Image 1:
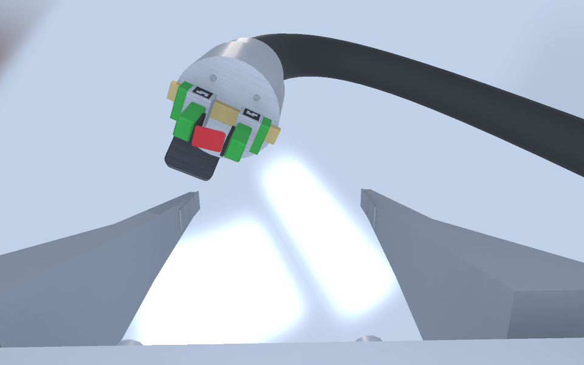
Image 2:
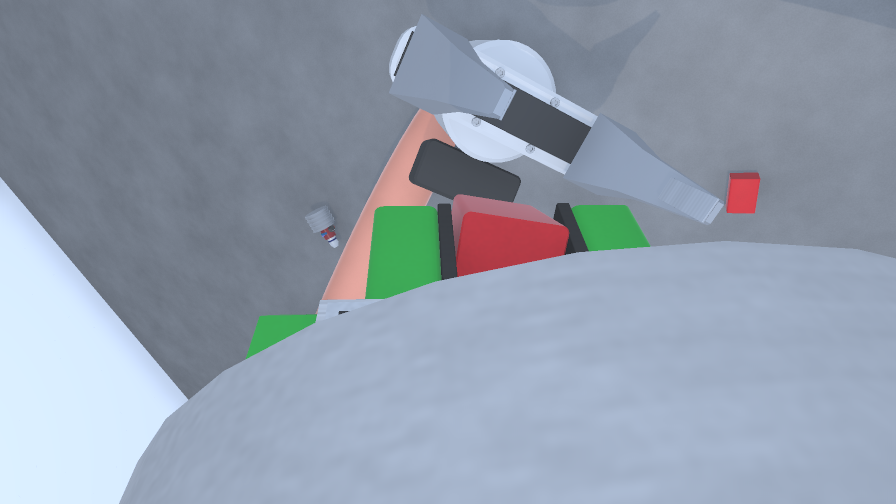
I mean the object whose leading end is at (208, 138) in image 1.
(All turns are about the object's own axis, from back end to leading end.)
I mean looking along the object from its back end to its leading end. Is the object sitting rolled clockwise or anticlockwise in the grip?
Clockwise
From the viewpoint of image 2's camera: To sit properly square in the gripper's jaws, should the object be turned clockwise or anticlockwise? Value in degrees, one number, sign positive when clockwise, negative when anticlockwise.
-9
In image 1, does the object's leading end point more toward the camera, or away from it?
Toward
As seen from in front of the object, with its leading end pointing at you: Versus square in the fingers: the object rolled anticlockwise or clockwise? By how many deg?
Anticlockwise, 9 degrees
